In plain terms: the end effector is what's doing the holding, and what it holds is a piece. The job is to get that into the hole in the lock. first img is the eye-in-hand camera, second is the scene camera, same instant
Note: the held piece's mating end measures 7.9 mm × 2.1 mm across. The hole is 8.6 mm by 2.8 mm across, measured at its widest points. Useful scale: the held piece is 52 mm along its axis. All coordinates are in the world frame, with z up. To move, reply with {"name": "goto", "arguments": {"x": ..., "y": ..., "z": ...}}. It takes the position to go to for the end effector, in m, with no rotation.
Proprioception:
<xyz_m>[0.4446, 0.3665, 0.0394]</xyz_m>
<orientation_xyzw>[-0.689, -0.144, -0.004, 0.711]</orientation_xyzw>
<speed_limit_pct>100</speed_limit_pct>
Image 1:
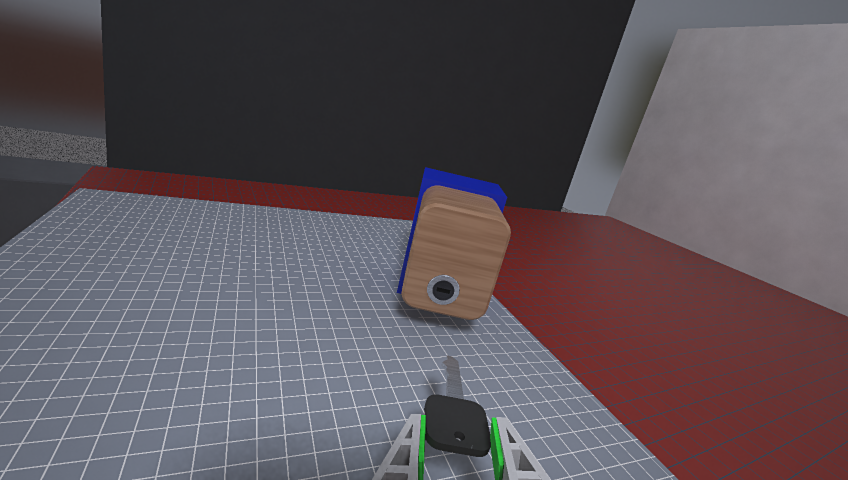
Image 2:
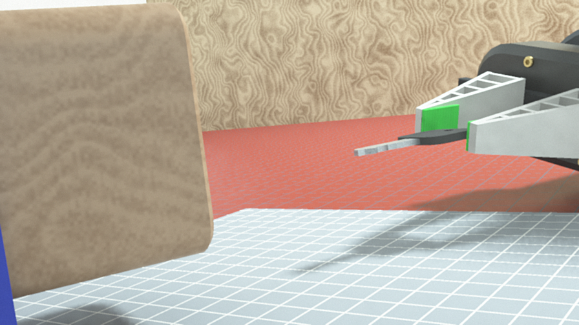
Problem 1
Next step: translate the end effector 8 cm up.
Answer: {"name": "goto", "arguments": {"x": 0.4446, "y": 0.3665, "z": 0.1194}}
